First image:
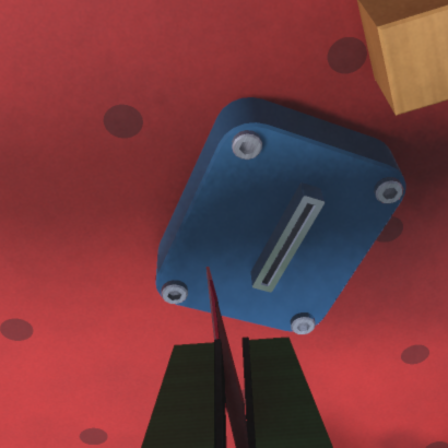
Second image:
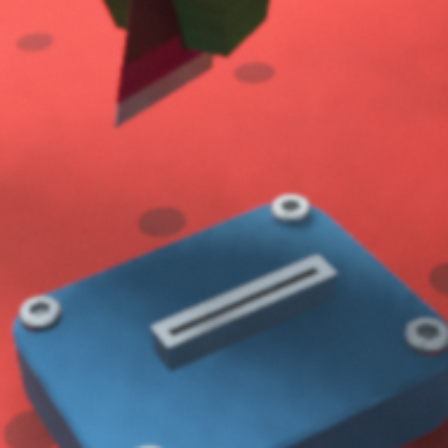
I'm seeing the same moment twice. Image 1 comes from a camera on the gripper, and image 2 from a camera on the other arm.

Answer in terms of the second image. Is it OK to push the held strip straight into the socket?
No. Swing the held strip's rear end 12 deg to the left, pivoting on its leading end. Twist it 26 deg clockwise, as seen from its rear end. Shift the held strip 0.98 cm to the right and 1.58 cm nearer to the camera. Then push it straight in.
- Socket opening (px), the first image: [287, 246]
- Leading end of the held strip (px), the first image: [213, 321]
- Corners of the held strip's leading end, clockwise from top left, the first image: [206, 269], [209, 268], [220, 369], [217, 370]
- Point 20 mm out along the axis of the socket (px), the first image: [299, 312]
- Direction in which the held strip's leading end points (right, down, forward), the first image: [-0.22, -0.35, 0.91]
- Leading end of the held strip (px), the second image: [164, 96]
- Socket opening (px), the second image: [245, 299]
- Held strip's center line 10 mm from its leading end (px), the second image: [174, 36]
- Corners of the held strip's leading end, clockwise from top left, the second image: [114, 125], [207, 68], [210, 70], [118, 127]
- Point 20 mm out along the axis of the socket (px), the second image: [240, 191]
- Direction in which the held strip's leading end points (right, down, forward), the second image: [-0.11, 0.81, 0.57]
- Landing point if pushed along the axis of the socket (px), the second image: [177, 236]
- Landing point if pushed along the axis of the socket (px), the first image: [210, 229]

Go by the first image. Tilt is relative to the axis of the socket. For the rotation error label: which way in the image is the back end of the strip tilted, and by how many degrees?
Right, 9°

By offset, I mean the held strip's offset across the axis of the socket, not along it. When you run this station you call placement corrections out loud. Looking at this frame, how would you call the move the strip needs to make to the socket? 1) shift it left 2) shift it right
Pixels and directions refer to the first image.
2

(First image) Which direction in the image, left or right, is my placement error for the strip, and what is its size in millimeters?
Left, 16.9 mm
